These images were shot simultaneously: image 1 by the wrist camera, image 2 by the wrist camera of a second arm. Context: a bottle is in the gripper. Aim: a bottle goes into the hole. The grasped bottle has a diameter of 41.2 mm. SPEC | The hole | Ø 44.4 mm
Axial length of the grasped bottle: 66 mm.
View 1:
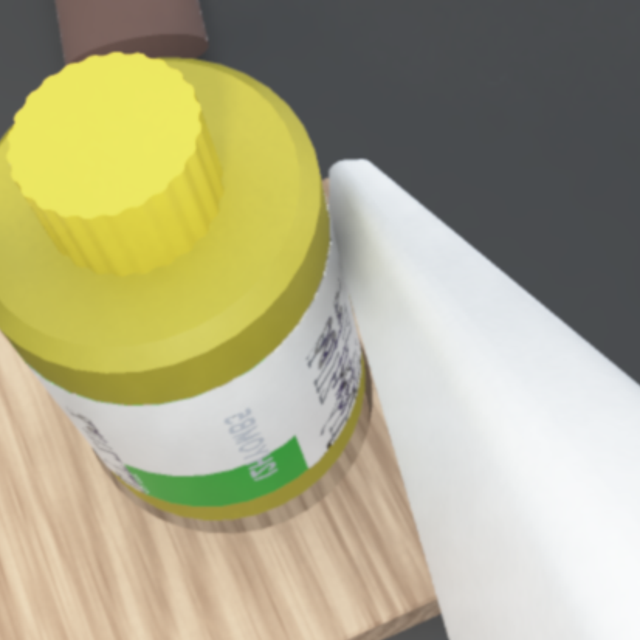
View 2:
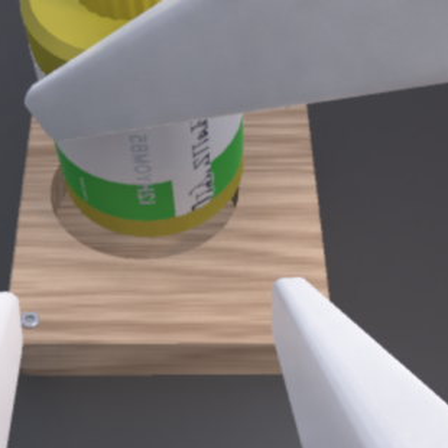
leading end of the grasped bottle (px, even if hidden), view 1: (226, 388)
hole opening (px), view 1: (226, 391)
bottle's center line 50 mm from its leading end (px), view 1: (141, 212)
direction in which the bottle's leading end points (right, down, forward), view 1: [0.21, 0.50, 0.84]
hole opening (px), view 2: (144, 188)
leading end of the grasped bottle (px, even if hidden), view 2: (154, 169)
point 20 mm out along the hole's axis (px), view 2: (141, 123)
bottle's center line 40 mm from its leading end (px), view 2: (136, 37)
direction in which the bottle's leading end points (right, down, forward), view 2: [0.06, 0.49, 0.87]
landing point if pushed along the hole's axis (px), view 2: (154, 190)
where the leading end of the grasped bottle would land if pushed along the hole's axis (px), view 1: (228, 406)
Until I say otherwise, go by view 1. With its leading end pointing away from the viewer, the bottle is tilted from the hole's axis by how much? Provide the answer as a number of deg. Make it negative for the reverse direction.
-1
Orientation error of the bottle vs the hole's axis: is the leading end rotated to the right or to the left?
right
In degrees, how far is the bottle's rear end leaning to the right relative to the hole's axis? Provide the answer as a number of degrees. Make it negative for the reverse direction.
-8
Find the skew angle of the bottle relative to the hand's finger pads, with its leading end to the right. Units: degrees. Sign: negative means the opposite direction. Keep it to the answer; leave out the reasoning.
12
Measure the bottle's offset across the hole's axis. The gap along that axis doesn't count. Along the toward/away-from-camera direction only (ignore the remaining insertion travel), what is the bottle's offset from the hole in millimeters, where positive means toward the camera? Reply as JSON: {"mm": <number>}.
{"mm": 2.5}
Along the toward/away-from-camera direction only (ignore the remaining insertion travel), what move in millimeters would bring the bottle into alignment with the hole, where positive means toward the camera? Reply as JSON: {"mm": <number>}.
{"mm": -2.5}
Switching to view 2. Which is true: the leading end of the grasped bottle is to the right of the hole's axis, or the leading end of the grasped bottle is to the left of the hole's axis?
right
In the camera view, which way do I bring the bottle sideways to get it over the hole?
To the left
